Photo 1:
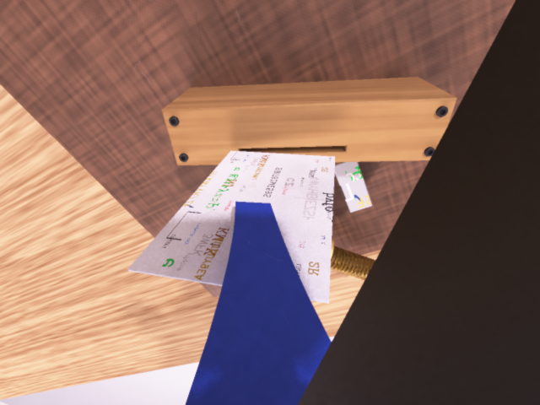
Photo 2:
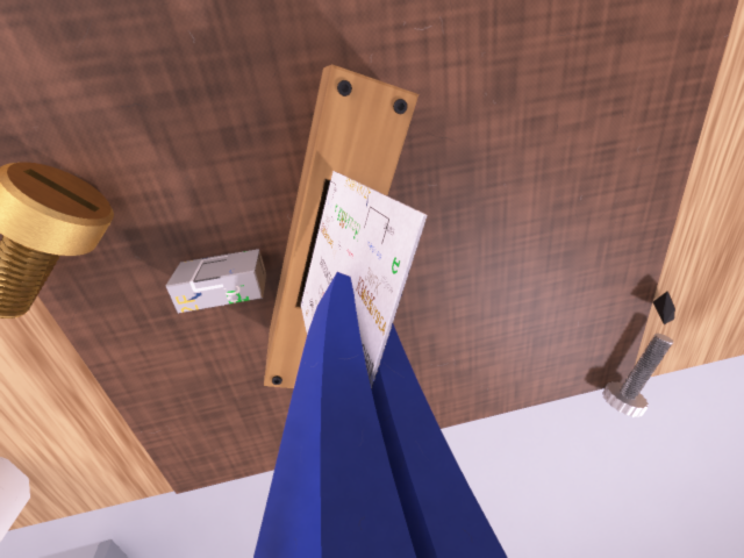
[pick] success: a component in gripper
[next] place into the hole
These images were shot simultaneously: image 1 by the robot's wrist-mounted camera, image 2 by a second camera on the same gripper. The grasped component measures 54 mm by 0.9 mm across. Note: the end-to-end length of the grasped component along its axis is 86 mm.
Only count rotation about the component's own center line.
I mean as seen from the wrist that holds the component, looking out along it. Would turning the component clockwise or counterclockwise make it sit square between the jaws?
Clockwise
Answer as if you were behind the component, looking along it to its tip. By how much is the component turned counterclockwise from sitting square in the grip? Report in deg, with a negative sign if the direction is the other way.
+10
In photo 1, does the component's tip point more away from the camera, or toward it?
Away
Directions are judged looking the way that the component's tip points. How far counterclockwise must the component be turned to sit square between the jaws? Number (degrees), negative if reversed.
-10
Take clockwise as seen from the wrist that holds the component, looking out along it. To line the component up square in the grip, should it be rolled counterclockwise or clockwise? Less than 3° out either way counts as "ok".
Clockwise
